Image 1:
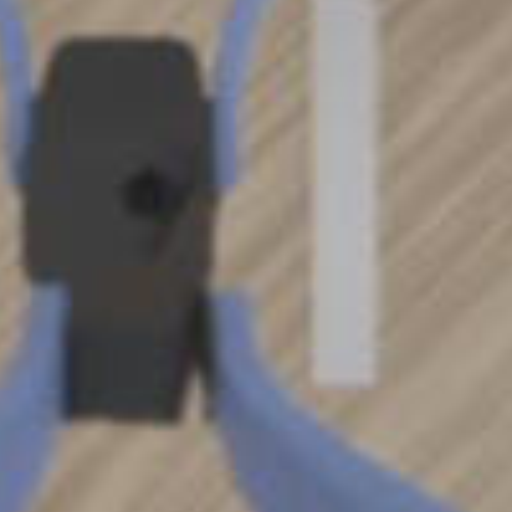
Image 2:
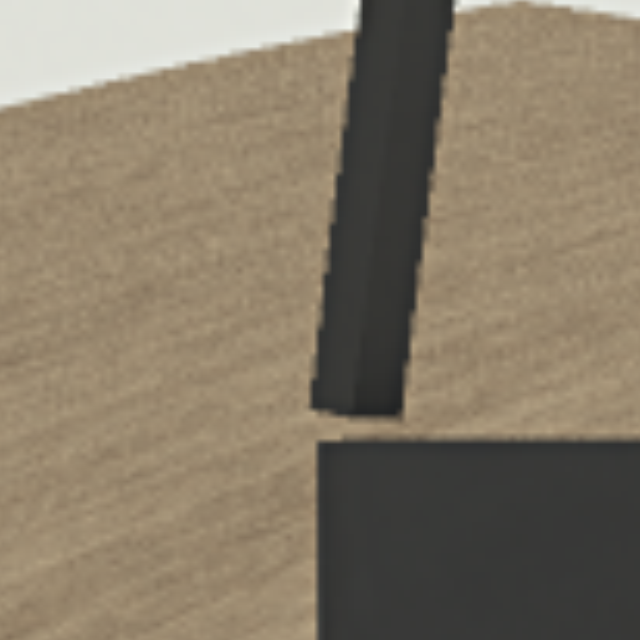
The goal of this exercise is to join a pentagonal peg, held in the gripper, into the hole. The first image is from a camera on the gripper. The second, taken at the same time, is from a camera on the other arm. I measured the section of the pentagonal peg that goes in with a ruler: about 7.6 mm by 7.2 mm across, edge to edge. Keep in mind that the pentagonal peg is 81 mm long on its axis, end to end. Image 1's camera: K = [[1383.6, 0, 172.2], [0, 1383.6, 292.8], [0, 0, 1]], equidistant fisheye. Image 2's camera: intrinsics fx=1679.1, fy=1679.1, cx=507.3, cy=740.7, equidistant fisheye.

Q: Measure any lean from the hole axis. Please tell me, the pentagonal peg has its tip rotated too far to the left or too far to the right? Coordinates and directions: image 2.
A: Too far to the left.

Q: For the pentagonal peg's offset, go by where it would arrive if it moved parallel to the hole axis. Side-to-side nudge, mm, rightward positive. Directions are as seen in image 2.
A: 7.7 mm

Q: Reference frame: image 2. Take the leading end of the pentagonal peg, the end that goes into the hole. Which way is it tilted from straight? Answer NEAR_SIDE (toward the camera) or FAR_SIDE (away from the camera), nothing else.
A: FAR_SIDE
